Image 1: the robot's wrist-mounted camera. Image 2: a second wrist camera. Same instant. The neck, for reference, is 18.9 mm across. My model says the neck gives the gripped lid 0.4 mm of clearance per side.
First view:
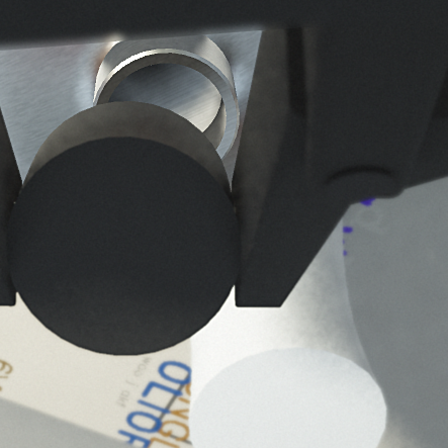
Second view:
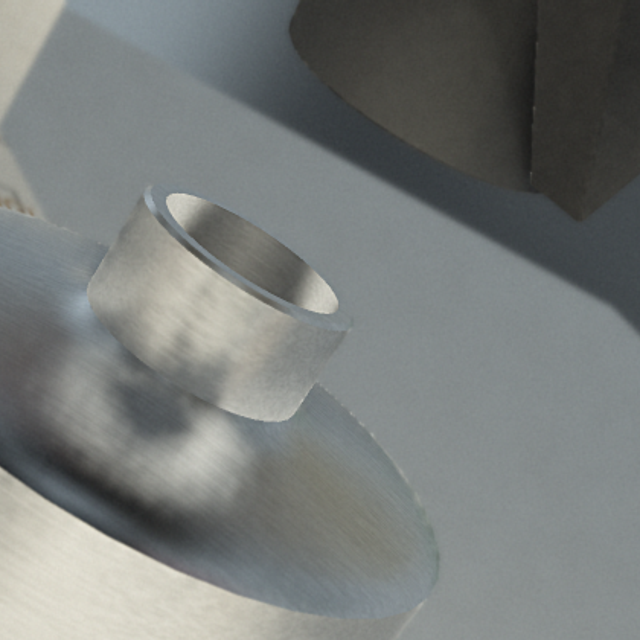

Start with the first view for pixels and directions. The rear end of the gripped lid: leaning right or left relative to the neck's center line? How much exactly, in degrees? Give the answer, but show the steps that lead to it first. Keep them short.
Leading end at [127, 202]
10 mm back along its center line: [124, 233]
If it were straight, that would be at [125, 249]
The difference has a component of 0.6 px left
At about 9.52 px/mm, that's 0.6 / 9.52 = 0.1 mm
Its rear end leans asin(0.1 / 10) = 1° that way, so its leading end points right
So: 1° left

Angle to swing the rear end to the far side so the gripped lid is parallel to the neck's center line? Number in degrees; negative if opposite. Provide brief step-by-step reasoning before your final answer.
Leading end at [127, 202]
10 mm back along its center line: [124, 233]
If it were straight, that would be at [125, 249]
The difference has a component of 15.2 px to the near side
At about 8.12 px/mm, that's 15.2 / 8.12 = 1.9 mm
Its rear end leans asin(1.9 / 10) = 11° that way, so its leading end points to the far side
So: 11

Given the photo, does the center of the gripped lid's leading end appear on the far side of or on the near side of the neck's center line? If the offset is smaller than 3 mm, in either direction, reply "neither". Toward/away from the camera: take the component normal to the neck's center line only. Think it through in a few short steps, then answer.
The first view: leading end at [127, 202], neck at [165, 121]
The second view: leading end at [429, 105], neck at [254, 253]
Let g be the gap along the axis, d the offset away from the first view's camera, and s the offset to the right in the first view
s ≈ -4.5 mm
In the first view it looks 8.9 mm out along the axis: 0.41 g + 0.91 d + 0.04 s = 8.9
In the second view it looks 16.4 mm out along the axis: 0.97 g + 0.21 d + 0.14 s = 16.4
Solving: g = 17.1 mm, d = 2.3 mm
So: neither

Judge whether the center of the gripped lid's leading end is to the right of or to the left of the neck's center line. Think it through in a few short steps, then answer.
Leading end at [127, 202], neck at [165, 121]
Gap along the axis ≈ 17.0 mm
Pushed straight on, it lands at [130, 137]
Its miss has a component of 35.1 px left
Scale that way ≈ 7.8 px/mm
Offset = 35.1 / 7.8 = 4.5 mm
So: left
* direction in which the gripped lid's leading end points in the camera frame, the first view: [0.03, -0.42, 0.91]
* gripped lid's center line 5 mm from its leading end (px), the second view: [461, 45]
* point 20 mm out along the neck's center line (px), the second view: [396, 29]
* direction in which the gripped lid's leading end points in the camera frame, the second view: [-0.49, 0.73, 0.49]
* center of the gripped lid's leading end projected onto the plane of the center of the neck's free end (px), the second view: [308, 290]

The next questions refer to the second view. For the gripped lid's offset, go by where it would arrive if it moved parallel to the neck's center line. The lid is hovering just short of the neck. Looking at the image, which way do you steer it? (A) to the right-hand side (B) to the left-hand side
B

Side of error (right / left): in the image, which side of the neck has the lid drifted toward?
Right
